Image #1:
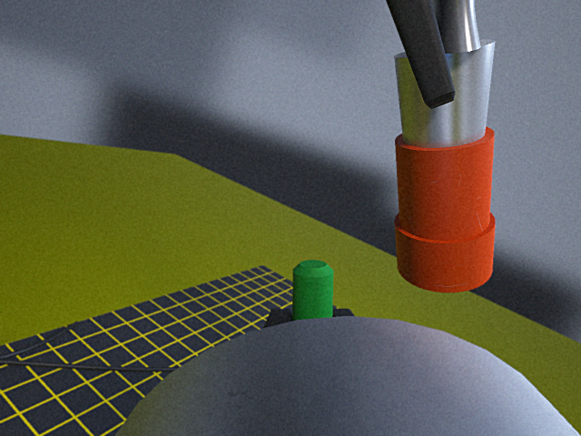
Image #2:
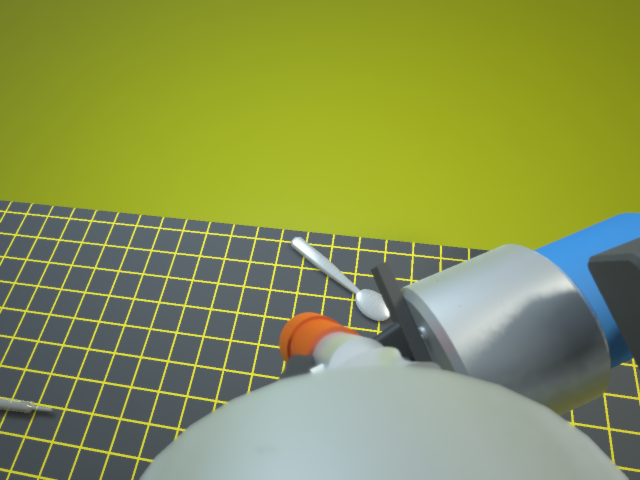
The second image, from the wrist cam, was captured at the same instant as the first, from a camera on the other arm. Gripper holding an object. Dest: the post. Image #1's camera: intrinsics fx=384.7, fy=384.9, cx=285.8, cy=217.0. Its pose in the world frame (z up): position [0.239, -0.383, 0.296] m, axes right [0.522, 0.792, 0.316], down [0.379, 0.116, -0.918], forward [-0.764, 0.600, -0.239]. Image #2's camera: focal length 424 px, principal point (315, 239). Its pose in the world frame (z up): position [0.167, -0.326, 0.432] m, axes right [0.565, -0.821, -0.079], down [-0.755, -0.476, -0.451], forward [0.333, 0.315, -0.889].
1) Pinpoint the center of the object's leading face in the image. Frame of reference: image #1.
(442, 266)
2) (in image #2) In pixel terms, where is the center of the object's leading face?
(308, 342)
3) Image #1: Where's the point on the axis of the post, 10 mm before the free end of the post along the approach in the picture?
(313, 229)
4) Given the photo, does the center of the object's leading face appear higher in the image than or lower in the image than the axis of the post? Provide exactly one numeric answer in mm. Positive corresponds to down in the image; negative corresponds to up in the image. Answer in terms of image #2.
-34
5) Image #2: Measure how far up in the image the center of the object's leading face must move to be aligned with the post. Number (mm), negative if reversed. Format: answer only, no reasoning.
-34
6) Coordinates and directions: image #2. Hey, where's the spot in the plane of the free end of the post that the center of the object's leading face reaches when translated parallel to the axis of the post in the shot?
(308, 341)
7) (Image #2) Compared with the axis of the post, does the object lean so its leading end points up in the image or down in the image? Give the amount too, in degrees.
up, 4 degrees
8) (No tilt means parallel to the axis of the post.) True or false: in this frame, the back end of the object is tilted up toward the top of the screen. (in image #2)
False
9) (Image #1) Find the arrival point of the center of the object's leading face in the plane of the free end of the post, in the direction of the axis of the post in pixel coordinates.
(441, 279)
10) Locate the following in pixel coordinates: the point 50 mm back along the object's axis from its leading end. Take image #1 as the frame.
(442, 56)
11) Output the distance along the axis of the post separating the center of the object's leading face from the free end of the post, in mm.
3 mm
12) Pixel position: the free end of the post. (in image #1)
(313, 263)
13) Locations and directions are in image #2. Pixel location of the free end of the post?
(308, 436)
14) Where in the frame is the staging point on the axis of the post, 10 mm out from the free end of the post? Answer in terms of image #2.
(307, 445)
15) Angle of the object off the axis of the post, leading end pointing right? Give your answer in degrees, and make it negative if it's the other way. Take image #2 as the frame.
-18
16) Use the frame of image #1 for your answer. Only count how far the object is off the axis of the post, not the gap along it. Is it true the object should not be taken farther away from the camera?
No
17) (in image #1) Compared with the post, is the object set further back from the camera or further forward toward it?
Further forward
